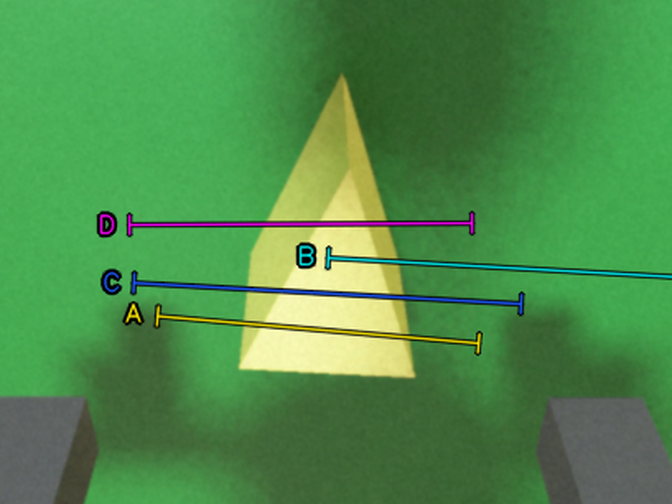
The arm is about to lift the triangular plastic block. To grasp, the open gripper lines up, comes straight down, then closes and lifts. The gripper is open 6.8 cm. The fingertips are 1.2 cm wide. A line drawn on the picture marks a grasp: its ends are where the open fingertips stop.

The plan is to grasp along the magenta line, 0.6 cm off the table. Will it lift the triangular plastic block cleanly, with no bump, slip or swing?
Yes
